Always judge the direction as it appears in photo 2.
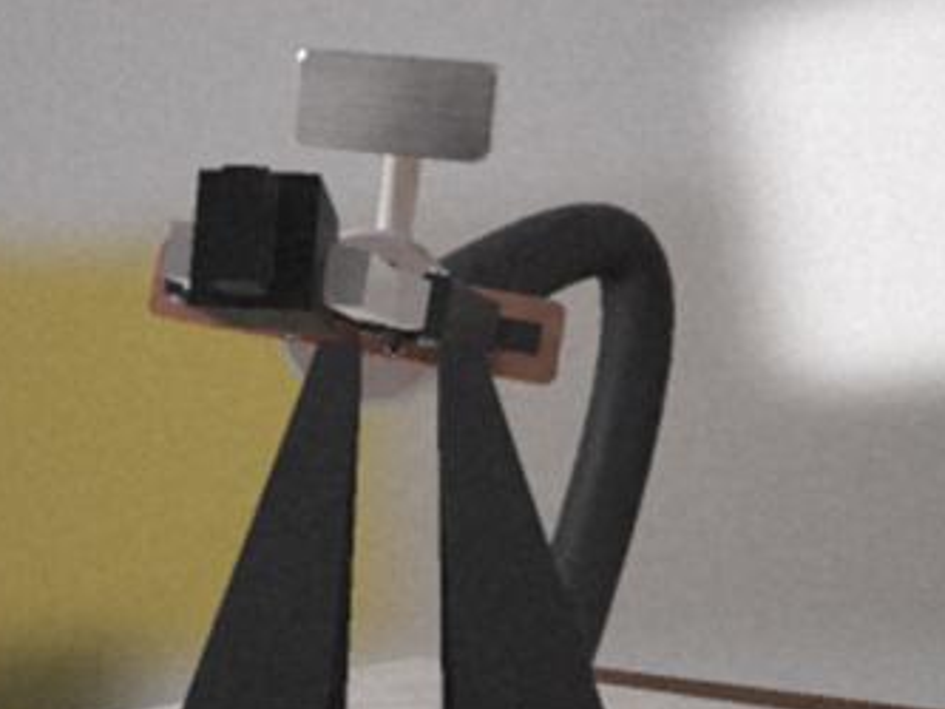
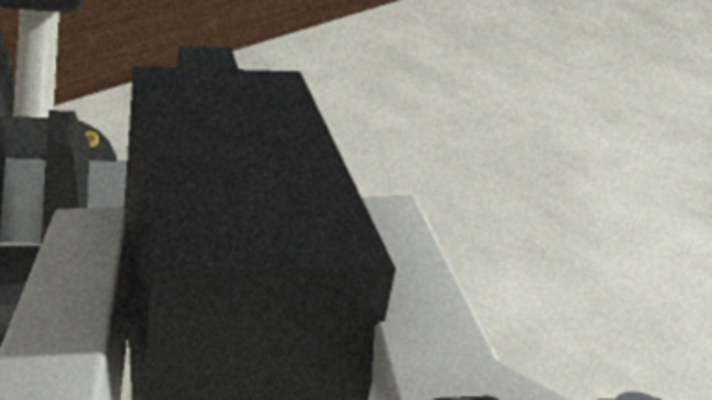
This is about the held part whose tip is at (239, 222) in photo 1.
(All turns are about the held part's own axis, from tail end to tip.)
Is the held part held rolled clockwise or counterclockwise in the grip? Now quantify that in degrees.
8° clockwise
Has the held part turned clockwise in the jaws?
Yes
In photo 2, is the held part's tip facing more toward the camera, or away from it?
Away
